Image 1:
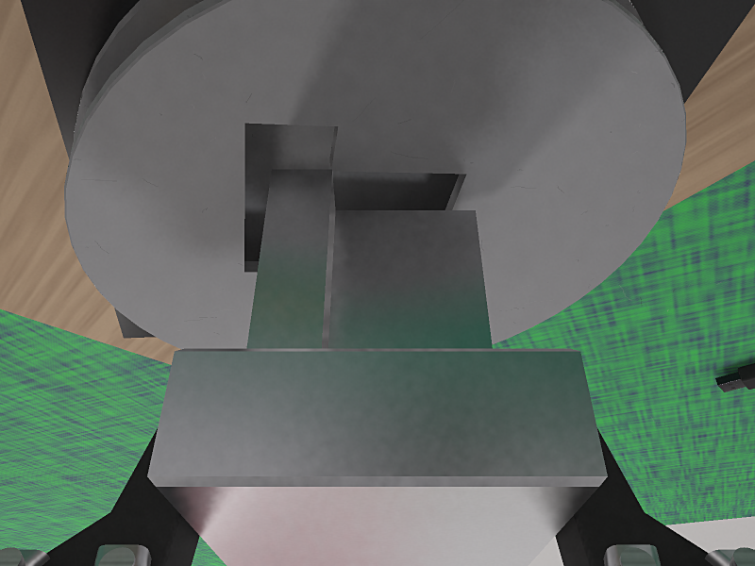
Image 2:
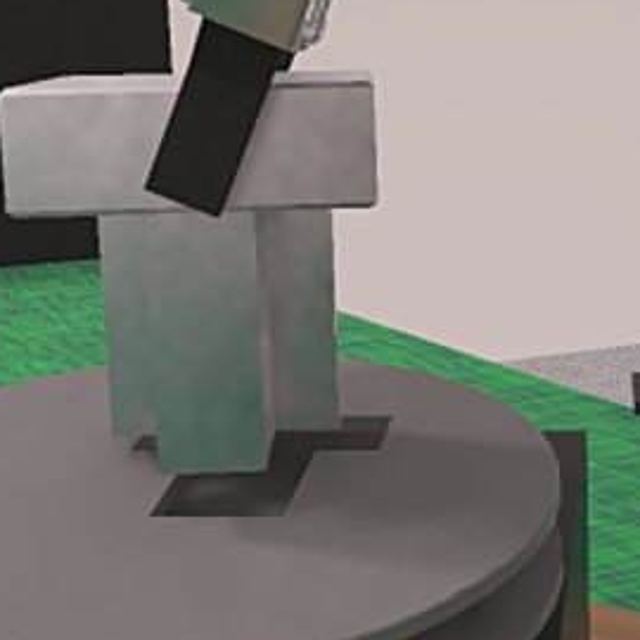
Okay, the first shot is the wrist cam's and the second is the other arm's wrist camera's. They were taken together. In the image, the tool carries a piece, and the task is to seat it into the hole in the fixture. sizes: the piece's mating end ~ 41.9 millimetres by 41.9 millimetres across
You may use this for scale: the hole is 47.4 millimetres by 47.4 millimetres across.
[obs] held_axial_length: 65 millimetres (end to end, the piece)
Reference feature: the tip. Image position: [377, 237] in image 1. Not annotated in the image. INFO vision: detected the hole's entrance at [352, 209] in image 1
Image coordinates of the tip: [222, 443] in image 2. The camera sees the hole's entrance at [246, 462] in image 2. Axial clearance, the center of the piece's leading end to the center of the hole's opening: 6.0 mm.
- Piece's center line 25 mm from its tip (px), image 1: [377, 332]
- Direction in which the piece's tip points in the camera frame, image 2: [0.02, 0.98, 0.20]

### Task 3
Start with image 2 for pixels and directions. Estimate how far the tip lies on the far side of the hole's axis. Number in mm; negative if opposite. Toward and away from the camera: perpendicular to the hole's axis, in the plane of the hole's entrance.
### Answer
-4.5

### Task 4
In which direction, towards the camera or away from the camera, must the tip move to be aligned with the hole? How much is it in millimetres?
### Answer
4.5 mm away
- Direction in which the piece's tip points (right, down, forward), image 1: [0.00, -0.81, 0.58]

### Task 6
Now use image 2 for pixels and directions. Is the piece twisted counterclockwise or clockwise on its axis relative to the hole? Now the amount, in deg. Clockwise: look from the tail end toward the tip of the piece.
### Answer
10 degrees counterclockwise

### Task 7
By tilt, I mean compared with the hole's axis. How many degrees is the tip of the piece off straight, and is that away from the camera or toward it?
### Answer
8°, toward the camera

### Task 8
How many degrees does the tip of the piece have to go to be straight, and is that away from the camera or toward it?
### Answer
8°, away from the camera

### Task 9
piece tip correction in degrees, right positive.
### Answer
2

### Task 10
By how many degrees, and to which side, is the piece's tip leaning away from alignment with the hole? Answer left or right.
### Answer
2 degrees, left
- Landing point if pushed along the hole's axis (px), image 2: [225, 474]
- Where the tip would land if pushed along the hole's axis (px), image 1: [373, 217]
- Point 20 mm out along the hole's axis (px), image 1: [364, 281]
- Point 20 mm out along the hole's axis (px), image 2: [237, 360]

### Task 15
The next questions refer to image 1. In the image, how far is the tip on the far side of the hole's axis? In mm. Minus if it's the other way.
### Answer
4.0
